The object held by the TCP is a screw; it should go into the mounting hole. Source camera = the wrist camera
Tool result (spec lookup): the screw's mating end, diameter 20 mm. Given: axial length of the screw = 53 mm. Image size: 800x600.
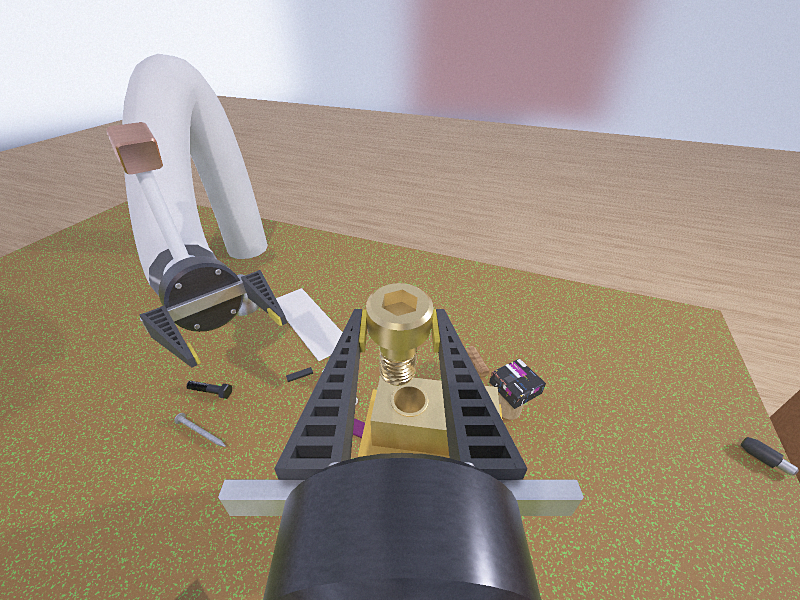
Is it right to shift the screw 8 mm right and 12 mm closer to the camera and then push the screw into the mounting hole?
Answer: No. That move goes the wrong way. Swing the screw's top 4° farther from the camera, pivoting on its tip. Move the screw 8 mm right and 12 mm farther from the camera. Then guide it straight in.
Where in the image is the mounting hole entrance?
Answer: (409, 399)
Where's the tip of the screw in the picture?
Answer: (397, 371)
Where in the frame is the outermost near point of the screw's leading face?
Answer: (396, 385)
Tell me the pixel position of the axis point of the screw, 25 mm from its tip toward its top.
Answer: (398, 342)
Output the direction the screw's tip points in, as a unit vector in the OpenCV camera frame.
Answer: [-0.02, 0.73, 0.68]
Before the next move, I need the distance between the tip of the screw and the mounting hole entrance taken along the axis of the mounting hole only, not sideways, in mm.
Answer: 41
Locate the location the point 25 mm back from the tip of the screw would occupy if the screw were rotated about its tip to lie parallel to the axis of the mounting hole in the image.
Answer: (397, 339)
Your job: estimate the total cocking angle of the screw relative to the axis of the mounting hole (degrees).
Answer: 4
